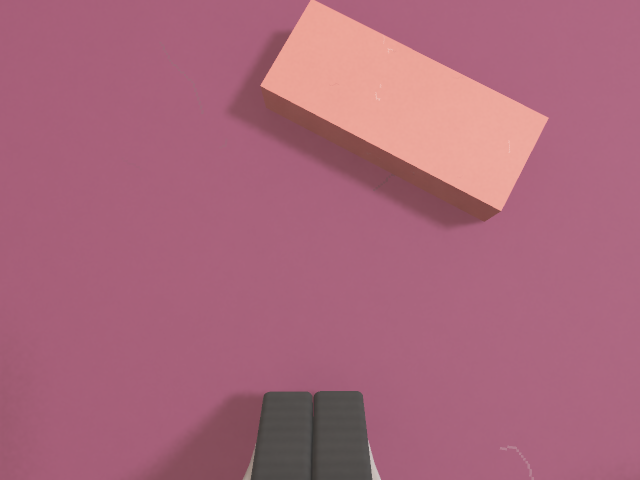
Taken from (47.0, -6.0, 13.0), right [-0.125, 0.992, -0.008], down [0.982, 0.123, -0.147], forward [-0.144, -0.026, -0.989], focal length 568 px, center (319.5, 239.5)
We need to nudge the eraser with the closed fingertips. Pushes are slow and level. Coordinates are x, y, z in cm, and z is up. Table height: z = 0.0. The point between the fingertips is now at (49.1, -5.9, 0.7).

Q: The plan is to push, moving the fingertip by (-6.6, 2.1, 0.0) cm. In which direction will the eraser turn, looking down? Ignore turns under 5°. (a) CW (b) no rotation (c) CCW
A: c

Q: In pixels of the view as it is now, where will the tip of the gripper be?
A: (443, 137)

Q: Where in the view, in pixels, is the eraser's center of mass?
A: (399, 112)

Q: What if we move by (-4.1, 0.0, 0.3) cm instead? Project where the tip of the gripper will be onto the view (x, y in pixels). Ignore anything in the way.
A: (337, 230)

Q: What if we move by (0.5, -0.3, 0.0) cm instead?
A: (298, 450)
